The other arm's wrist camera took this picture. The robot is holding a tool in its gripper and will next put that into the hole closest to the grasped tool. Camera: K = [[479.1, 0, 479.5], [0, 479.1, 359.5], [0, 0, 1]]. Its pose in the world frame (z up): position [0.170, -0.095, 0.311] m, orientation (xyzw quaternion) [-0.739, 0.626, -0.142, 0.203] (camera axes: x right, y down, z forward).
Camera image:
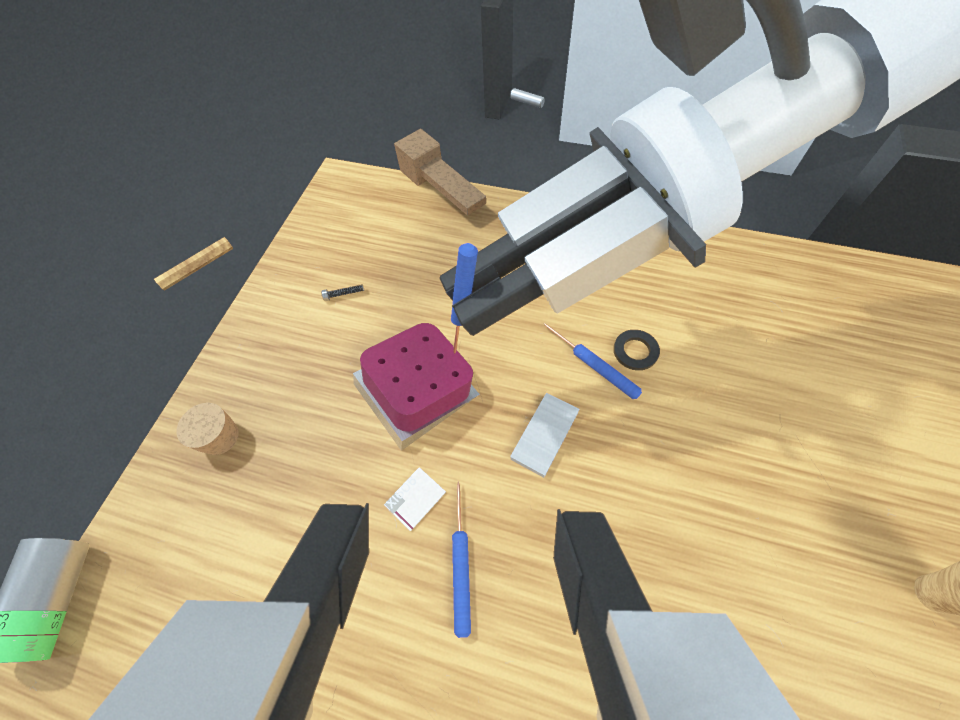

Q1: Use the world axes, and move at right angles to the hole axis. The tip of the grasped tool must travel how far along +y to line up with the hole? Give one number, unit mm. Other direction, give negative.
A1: -2.3
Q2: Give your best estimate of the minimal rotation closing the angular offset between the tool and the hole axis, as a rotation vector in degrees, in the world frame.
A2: [0, 0, 0]
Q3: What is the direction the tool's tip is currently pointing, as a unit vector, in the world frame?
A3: [-0.15, 0.14, -0.98]
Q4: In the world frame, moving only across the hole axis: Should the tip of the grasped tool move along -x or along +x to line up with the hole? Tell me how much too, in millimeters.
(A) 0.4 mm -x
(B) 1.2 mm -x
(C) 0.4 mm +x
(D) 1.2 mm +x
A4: D
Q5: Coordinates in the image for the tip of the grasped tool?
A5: (454, 353)
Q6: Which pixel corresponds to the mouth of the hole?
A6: (455, 373)
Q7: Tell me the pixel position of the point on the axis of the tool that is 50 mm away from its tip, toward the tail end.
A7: (461, 299)
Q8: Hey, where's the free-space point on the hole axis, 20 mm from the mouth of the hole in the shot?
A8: (457, 356)
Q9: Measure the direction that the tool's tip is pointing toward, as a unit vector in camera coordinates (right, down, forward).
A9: [-0.12, 0.58, 0.80]
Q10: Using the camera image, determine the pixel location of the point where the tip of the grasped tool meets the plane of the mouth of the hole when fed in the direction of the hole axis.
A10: (451, 374)
